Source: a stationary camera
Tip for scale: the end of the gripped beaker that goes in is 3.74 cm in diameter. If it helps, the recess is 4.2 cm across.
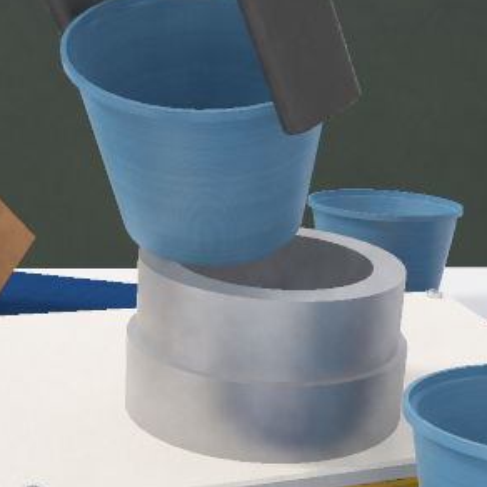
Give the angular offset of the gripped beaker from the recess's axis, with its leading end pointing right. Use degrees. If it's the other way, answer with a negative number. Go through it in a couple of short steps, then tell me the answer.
Leading end at [214, 214]
30 mm back along its center line: [206, 86]
If it were straight, that would be at [220, 70]
The difference has a component of 11.7 px left
At about 5.09 px/mm, that's 11.7 / 5.09 = 2.3 mm
Its back end leans asin(2.3 / 30) = 4° that way, so its leading end points right
Answer: 4
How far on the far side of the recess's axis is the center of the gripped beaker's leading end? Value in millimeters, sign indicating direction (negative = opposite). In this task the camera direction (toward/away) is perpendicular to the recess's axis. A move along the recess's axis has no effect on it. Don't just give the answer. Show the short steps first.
Leading end at [214, 214], recess at [274, 258]
Gap along the axis ≈ 6.6 mm
Pushed straight in, it lands at [212, 243]
Its miss has a component of 10.5 px to the far side
Scale that way ≈ 1.31 px/mm
Offset = 10.5 / 1.31 = 8.0 mm
Answer: 8.0
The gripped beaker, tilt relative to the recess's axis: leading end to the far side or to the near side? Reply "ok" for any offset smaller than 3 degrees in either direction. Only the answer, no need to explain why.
far side
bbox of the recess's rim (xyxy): [173, 231, 373, 290]
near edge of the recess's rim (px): [275, 289]
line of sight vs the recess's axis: 74 degrees
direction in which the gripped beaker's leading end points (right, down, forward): [-0.08, 0.75, 0.66]
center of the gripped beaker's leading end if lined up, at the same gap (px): [276, 228]
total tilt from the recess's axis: 20 degrees
